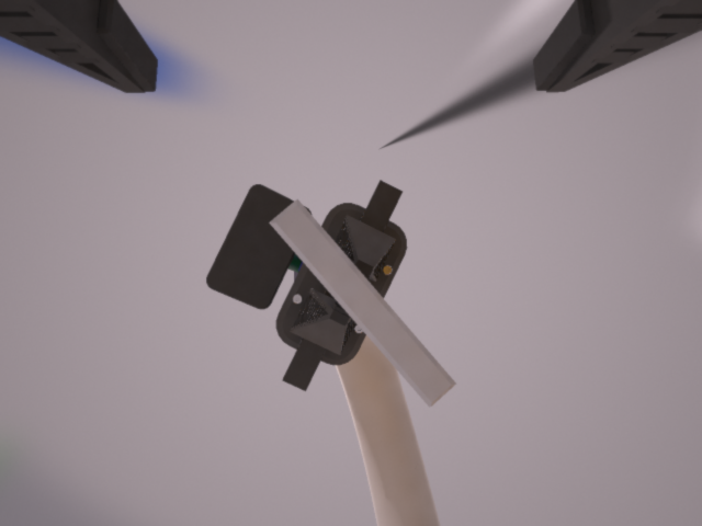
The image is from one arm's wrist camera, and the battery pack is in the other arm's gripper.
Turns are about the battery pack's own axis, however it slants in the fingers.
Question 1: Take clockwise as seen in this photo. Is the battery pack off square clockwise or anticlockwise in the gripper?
Clockwise
